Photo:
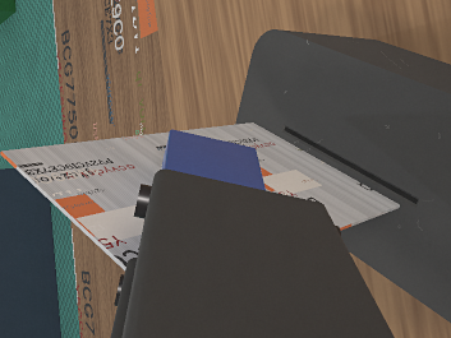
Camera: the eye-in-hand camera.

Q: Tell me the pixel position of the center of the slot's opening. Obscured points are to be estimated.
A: [342, 161]

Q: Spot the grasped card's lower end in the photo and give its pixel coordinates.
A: [319, 161]

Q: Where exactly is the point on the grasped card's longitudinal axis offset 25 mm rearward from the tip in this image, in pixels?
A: [266, 172]

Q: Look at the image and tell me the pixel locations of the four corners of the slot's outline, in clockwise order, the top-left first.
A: [285, 127], [414, 198], [412, 203], [284, 131]

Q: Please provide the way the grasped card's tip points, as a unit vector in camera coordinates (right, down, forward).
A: [0.69, -0.10, 0.71]

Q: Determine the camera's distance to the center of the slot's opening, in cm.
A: 18.4 cm

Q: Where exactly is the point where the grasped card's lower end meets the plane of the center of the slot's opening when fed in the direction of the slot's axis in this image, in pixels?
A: [344, 159]

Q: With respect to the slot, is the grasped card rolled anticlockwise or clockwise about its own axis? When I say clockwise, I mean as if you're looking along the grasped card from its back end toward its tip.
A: clockwise

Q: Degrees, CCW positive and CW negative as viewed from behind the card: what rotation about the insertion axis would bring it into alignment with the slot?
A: 3.3°

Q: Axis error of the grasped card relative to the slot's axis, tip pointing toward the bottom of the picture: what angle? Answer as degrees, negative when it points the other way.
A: -4.0

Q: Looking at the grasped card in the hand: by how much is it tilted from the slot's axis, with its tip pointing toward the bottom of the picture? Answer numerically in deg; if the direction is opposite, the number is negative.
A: -4.0

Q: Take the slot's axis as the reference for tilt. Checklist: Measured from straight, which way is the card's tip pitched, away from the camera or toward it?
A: The tip is pitched 8.5° away from the camera.

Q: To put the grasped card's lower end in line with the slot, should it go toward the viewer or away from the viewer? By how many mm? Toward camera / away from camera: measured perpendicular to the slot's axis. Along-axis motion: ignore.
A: 1.1 mm away

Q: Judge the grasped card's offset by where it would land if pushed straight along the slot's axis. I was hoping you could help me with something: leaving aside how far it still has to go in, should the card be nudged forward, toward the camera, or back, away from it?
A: back
